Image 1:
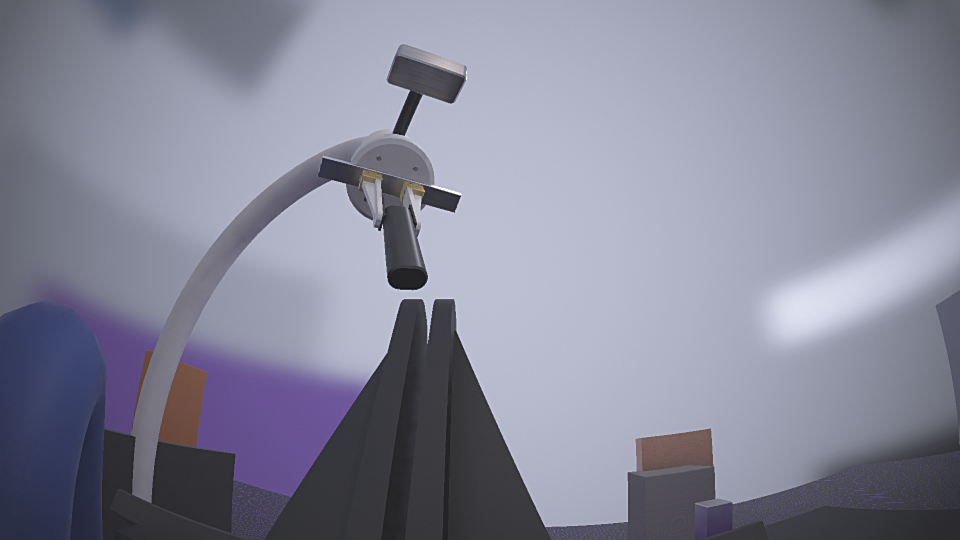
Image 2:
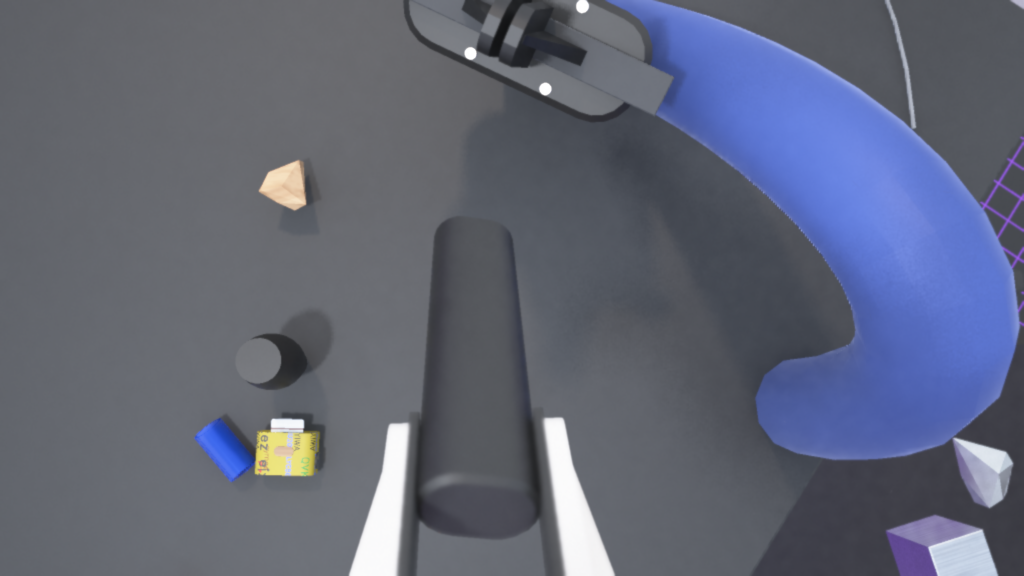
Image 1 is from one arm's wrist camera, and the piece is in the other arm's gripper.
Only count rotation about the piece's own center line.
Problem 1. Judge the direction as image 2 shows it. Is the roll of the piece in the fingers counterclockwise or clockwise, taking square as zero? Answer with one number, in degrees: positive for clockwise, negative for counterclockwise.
+11
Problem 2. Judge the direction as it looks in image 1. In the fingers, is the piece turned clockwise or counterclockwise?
counterclockwise
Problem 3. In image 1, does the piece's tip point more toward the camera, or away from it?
toward
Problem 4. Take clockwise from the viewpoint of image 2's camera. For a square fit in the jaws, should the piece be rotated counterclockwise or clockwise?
counterclockwise
